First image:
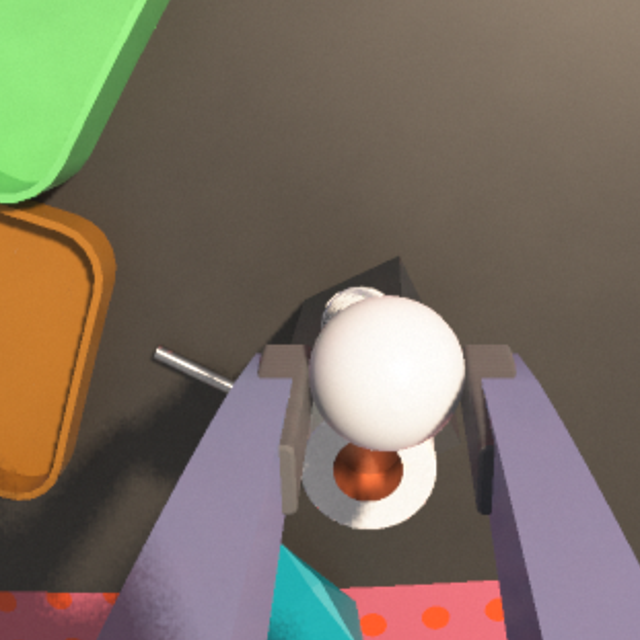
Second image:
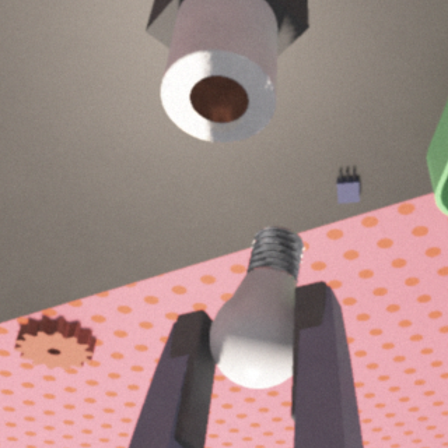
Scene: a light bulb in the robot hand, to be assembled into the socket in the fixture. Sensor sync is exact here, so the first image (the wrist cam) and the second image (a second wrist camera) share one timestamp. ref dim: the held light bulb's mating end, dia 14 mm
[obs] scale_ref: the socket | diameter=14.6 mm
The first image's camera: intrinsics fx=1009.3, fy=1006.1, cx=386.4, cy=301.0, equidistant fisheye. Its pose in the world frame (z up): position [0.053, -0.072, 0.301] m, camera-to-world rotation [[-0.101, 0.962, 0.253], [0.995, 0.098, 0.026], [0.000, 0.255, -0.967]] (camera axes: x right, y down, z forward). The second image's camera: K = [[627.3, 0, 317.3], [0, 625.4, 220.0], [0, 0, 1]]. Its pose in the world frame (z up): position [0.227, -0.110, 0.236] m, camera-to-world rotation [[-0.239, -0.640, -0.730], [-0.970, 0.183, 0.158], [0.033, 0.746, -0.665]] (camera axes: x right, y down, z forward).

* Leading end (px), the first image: (359, 322)
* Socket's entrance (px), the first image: (368, 470)
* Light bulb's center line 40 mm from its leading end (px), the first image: (400, 397)
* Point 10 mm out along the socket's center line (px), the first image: (367, 491)
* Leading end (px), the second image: (279, 240)
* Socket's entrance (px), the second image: (219, 100)
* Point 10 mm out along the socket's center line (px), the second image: (216, 126)
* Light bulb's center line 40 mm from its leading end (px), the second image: (250, 379)
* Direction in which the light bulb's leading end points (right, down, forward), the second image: [0.13, -0.78, 0.61]
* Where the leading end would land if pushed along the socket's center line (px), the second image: (280, 195)
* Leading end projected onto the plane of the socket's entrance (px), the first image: (361, 298)
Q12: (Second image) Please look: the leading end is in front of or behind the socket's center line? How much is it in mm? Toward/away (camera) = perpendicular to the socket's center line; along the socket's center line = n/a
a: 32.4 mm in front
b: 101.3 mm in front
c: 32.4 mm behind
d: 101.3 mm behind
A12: c
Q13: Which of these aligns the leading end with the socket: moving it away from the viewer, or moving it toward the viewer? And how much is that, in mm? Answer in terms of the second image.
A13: Toward, 32.4 mm
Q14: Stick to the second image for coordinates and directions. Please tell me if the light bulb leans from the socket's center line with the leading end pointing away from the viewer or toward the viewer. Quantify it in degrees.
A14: Toward, 5°
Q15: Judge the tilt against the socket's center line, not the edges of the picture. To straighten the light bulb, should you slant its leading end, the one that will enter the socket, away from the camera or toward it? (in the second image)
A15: away
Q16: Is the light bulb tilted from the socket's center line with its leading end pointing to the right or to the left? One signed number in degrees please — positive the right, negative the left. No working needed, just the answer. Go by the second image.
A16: 9
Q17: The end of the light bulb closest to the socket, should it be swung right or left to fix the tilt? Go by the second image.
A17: It should be swung left.
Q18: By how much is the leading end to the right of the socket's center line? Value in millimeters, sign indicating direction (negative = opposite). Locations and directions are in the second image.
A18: 17.4
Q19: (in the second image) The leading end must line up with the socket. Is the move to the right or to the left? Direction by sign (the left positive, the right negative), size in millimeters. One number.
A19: 17.4
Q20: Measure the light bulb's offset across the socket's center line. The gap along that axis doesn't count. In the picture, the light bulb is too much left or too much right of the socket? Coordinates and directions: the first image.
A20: Too much left
